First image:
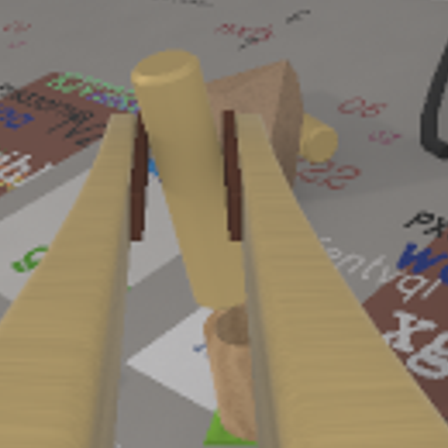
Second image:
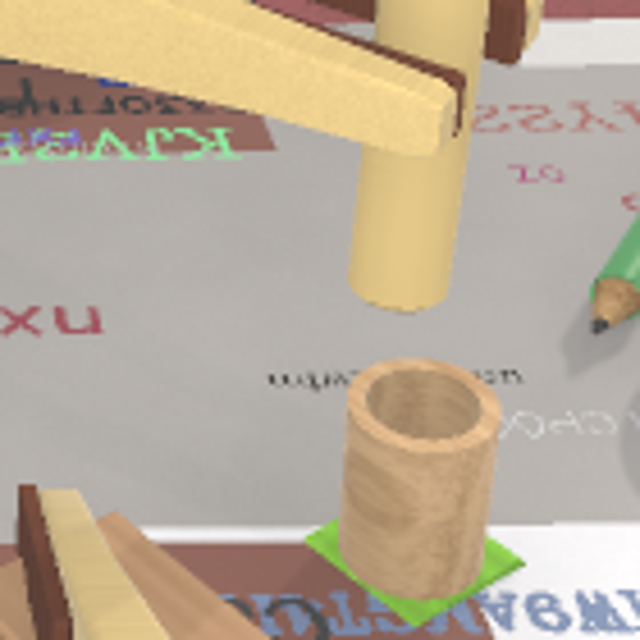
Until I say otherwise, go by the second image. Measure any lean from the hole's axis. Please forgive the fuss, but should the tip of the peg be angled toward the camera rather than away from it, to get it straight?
No
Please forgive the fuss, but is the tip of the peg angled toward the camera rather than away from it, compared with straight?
Yes
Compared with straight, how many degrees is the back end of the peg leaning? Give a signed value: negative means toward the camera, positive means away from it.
+4.1°
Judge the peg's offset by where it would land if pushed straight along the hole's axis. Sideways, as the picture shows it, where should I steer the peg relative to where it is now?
Further right
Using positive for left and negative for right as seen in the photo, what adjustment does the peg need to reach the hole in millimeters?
-3.7 mm
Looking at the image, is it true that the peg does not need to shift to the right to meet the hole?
No
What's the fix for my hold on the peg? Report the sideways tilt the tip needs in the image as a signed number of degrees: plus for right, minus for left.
2.2°
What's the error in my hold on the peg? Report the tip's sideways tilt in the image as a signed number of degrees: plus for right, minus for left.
-2.2°
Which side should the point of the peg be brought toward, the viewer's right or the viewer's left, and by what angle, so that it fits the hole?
The viewer's right, 2.2°
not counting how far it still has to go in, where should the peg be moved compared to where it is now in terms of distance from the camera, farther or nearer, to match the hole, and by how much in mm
nearer, 4.5 mm
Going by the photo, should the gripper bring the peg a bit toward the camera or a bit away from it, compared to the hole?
A bit toward the camera, 4.5 mm.
